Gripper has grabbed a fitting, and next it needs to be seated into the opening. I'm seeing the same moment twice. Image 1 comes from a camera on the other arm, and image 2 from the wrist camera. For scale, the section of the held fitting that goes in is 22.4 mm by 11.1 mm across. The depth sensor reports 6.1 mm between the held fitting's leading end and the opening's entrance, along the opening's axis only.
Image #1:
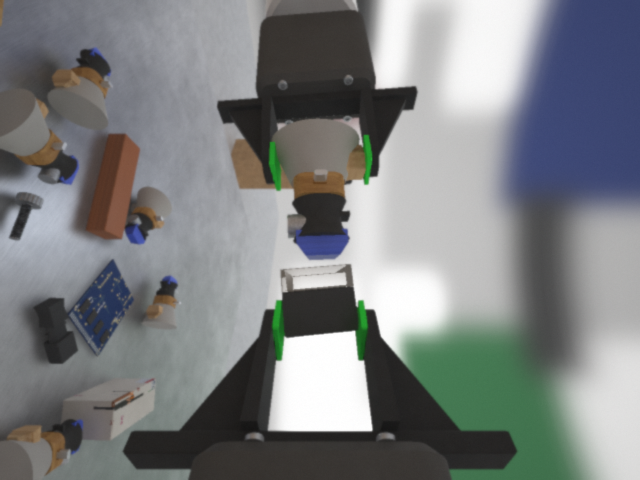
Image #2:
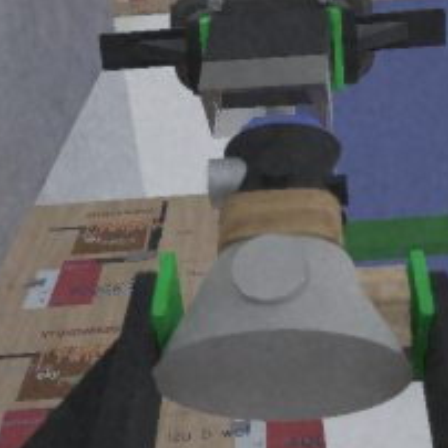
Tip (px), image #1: [322, 257]
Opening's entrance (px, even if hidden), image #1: [314, 271]
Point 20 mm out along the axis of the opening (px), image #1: [310, 227]
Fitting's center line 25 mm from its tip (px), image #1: [319, 205]
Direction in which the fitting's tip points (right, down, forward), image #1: [0.06, 0.94, -0.33]
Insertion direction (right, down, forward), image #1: [0.10, 0.95, -0.30]
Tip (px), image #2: [282, 126]
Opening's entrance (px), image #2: [266, 112]
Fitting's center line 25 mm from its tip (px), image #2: [282, 218]
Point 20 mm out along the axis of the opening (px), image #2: [261, 181]
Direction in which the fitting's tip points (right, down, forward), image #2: [0.00, -0.75, 0.66]
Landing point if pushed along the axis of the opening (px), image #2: [283, 106]
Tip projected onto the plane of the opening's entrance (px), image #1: [324, 271]
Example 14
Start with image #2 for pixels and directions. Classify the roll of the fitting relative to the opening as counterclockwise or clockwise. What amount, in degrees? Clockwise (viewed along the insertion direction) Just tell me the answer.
1° clockwise
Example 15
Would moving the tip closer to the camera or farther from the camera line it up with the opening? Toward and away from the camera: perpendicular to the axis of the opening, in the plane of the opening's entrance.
Farther
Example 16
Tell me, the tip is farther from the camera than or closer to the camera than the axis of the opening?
Closer
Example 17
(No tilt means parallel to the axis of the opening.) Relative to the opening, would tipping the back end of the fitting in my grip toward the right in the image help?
No
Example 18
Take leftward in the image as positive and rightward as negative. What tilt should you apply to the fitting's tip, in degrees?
-2°
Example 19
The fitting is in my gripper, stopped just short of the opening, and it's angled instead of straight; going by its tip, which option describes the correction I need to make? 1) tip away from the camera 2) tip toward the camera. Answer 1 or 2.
2
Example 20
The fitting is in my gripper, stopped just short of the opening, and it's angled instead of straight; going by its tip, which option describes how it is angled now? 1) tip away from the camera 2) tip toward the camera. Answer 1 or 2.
1
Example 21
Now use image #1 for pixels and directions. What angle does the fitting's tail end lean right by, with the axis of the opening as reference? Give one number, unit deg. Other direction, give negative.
2
